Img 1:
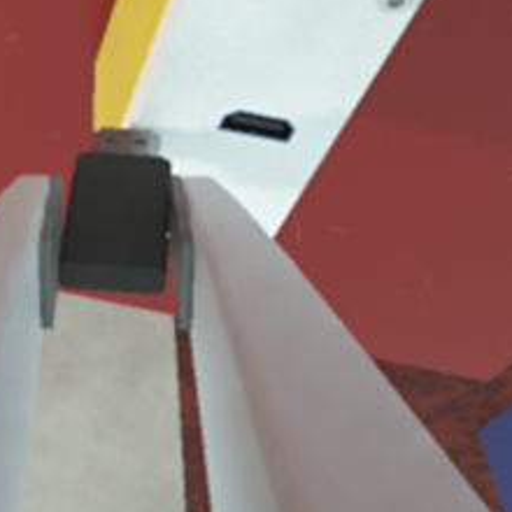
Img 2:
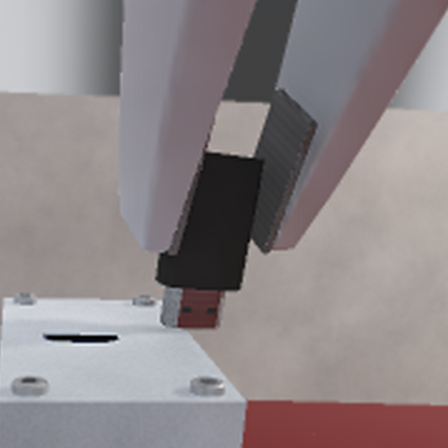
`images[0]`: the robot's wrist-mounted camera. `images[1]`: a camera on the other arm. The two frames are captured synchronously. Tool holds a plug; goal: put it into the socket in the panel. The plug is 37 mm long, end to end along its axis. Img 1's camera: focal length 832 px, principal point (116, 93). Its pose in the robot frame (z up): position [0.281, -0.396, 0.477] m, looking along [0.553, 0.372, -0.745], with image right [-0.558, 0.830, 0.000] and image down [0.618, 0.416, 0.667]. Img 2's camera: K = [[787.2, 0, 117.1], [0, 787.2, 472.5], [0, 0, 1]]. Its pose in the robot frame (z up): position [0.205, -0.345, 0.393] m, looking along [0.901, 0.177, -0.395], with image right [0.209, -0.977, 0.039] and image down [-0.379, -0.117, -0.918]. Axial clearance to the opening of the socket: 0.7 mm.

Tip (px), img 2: (191, 326)
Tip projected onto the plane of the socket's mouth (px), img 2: (191, 330)
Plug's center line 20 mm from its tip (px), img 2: (206, 235)
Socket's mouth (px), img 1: (258, 125)
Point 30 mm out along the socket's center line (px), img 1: (279, 241)
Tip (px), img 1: (127, 135)
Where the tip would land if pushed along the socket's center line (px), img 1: (127, 132)
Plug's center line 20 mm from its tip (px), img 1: (119, 207)
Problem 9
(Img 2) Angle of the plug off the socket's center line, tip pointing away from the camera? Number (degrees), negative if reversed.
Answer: -1
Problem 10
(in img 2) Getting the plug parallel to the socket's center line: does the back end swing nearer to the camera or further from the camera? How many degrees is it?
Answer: 1° nearer
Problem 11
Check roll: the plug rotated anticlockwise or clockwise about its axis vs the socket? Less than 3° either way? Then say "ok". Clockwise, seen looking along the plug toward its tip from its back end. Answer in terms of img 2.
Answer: Anticlockwise
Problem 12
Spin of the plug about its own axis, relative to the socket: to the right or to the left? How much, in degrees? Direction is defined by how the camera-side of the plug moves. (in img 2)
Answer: 15° right
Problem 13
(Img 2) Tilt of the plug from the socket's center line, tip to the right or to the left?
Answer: Left
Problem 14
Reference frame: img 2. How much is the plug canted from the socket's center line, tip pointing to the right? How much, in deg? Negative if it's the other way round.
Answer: -5
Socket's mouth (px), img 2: (81, 338)
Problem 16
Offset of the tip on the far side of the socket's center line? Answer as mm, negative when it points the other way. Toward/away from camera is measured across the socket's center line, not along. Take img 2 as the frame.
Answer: 12.9
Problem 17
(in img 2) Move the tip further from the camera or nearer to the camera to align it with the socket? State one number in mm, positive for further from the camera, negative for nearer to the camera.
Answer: -12.9
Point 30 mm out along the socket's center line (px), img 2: (84, 188)
